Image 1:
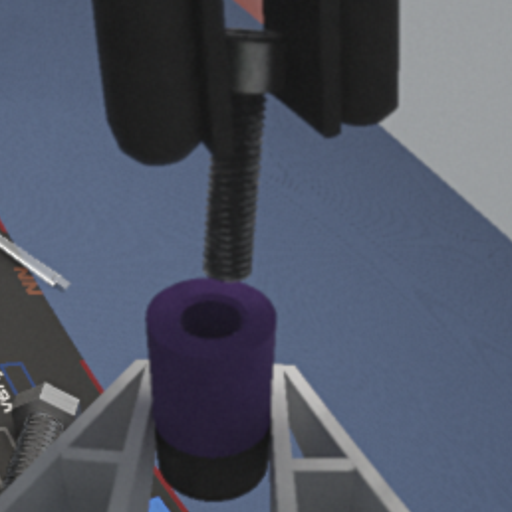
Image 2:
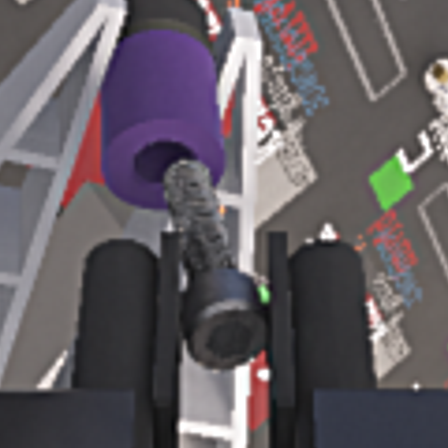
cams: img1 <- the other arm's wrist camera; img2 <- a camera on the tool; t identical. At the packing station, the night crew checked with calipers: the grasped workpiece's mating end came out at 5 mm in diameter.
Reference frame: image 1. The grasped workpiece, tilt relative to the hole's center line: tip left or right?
Left

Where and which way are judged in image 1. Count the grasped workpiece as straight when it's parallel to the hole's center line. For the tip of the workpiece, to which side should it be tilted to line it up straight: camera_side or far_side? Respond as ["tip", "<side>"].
["tip", "far_side"]

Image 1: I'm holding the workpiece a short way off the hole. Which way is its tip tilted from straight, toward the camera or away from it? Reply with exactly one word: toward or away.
toward

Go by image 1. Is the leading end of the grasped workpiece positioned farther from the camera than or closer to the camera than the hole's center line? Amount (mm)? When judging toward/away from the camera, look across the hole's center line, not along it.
2.2 mm farther
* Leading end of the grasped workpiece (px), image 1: (227, 272)
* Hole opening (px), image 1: (211, 315)
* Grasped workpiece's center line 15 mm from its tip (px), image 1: (238, 123)
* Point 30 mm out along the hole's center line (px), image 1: (216, 14)
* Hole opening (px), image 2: (163, 165)
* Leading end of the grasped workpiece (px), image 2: (186, 179)
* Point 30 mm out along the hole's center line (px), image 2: (180, 415)
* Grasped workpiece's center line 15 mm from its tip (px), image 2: (212, 276)
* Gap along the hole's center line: 3.7 mm
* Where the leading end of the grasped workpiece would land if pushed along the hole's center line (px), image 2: (184, 153)
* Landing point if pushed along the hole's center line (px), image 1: (226, 302)

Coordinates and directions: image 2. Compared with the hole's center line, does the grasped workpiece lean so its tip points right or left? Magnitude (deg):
6 degrees left

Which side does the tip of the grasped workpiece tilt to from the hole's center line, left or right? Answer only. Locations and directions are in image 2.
Left
